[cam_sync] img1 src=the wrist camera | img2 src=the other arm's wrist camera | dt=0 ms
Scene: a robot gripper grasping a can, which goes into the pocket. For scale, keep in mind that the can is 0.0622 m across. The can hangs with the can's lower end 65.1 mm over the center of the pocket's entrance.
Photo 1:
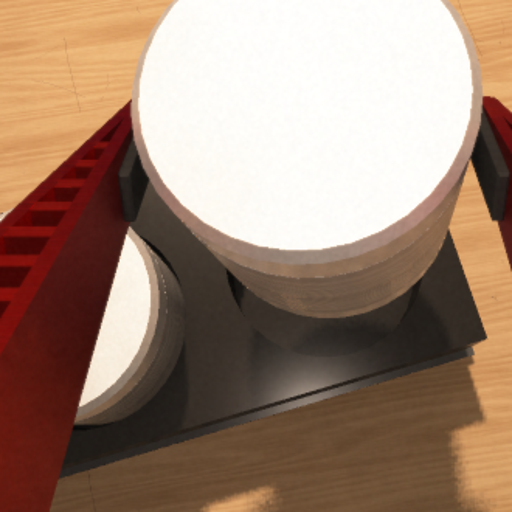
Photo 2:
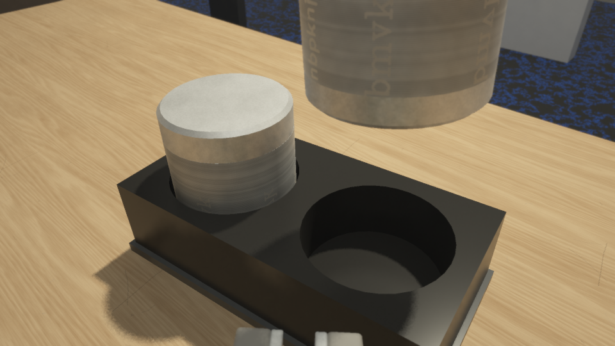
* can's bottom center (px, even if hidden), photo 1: (328, 196)
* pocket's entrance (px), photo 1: (324, 254)
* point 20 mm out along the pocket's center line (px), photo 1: (325, 241)
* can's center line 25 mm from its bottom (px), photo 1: (321, 166)
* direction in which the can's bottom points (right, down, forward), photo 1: [0.10, 0.34, 0.94]
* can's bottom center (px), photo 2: (395, 91)
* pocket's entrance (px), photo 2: (376, 232)
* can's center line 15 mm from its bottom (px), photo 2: (397, 48)
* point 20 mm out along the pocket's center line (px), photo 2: (380, 195)
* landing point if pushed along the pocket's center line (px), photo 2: (380, 230)
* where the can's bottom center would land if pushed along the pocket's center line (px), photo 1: (325, 247)
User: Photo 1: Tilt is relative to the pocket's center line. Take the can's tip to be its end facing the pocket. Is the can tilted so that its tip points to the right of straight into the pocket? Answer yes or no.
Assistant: yes
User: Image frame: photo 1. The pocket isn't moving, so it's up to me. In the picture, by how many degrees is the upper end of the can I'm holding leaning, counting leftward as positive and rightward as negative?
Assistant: 5°
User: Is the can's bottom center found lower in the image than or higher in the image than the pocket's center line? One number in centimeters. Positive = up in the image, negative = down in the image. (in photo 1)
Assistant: 0.23
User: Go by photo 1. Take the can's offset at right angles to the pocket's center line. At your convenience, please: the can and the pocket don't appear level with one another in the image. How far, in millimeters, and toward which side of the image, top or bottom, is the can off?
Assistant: Toward the top, 2.3 mm
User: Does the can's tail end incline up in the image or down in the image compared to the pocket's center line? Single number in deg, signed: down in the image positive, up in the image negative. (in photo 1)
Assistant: -1
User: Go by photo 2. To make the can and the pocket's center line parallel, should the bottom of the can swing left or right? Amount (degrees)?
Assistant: left, 3 degrees
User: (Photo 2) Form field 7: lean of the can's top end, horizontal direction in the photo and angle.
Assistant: Left, 3°
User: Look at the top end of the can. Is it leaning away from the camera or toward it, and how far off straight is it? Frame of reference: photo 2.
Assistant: Away from the camera, 3 degrees
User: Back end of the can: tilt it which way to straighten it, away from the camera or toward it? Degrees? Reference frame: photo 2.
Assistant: Toward the camera, 3°
